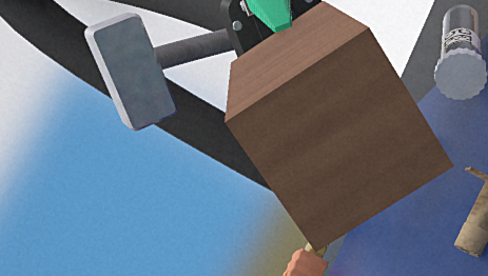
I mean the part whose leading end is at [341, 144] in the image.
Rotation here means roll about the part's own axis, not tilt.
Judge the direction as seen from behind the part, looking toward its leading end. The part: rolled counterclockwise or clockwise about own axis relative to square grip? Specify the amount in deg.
12 deg clockwise

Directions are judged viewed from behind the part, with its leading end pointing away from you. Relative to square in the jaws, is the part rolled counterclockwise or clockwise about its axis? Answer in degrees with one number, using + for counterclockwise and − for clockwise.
-12

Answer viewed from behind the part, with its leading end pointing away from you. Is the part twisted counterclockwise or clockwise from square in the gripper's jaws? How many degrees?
12 deg clockwise
